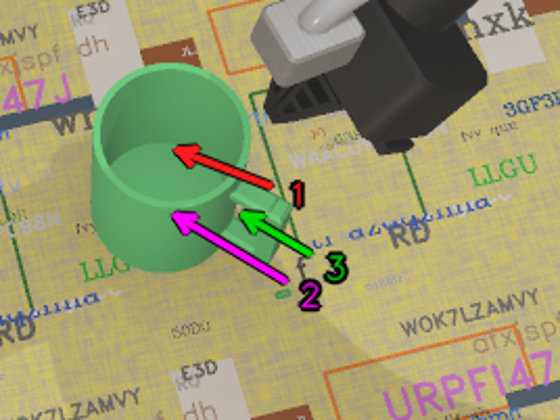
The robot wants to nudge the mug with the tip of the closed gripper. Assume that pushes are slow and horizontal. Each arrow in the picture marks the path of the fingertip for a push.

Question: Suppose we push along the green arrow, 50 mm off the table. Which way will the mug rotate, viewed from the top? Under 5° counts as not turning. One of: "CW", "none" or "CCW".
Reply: none
